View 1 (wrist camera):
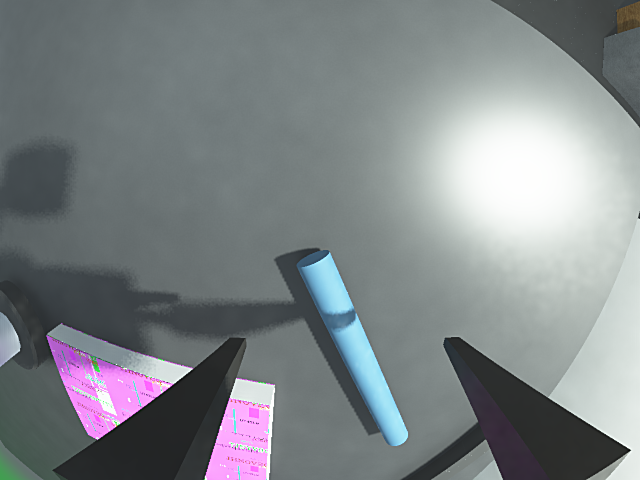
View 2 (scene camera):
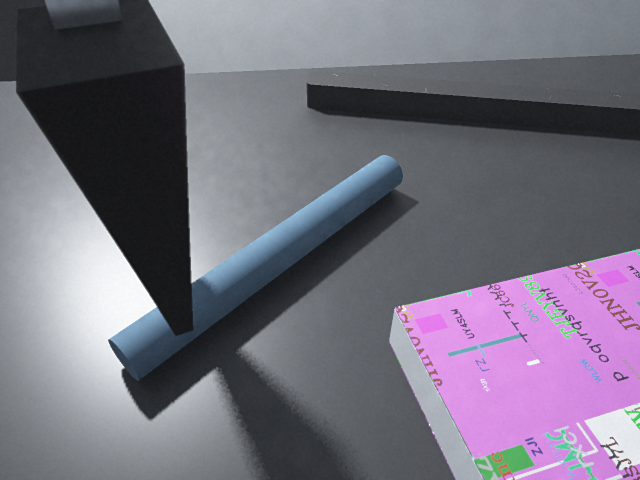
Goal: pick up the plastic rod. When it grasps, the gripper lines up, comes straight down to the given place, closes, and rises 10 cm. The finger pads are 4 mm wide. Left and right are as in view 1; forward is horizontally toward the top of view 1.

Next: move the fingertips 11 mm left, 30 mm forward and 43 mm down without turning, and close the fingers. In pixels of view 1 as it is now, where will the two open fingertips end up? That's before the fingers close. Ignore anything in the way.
[241, 238] and [401, 240]

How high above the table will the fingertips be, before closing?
6 mm

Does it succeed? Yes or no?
No
